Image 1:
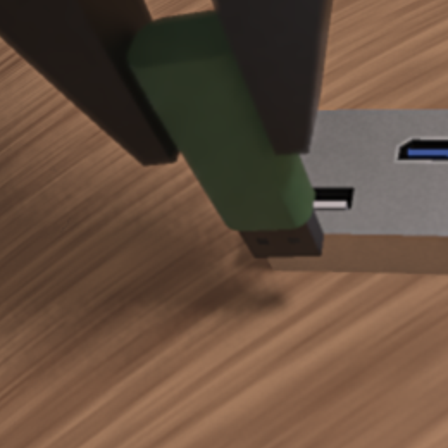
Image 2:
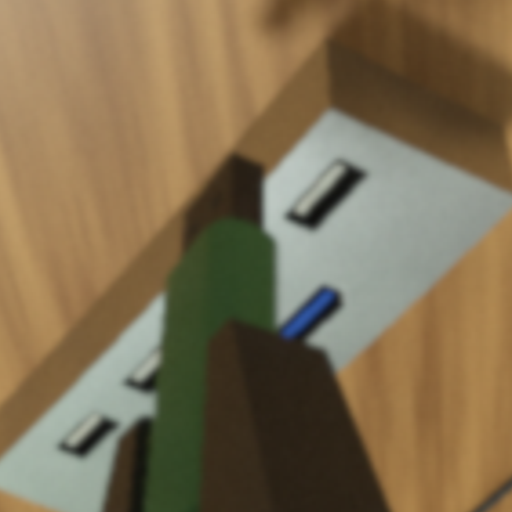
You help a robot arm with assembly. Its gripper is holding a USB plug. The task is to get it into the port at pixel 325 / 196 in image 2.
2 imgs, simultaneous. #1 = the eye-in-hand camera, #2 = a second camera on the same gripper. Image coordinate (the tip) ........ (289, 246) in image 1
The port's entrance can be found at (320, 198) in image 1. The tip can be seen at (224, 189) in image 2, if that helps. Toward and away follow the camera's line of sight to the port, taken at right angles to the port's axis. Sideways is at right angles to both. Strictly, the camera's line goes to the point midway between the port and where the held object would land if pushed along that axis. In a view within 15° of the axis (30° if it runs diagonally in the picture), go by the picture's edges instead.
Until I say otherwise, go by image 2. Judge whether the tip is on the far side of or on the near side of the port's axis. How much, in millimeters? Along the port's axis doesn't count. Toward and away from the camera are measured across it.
9.4 mm to the near side
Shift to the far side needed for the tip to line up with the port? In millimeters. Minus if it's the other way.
9.4
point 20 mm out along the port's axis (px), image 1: (295, 132)
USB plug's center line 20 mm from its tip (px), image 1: (254, 178)
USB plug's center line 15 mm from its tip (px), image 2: (220, 280)
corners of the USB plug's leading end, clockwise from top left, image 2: (232, 149), (266, 164), (215, 227), (182, 213)
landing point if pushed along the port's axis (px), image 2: (226, 142)
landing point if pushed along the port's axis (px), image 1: (301, 270)
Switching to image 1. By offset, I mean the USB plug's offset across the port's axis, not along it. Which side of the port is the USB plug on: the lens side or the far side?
the lens side
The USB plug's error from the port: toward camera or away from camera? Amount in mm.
Toward camera, 12.7 mm.
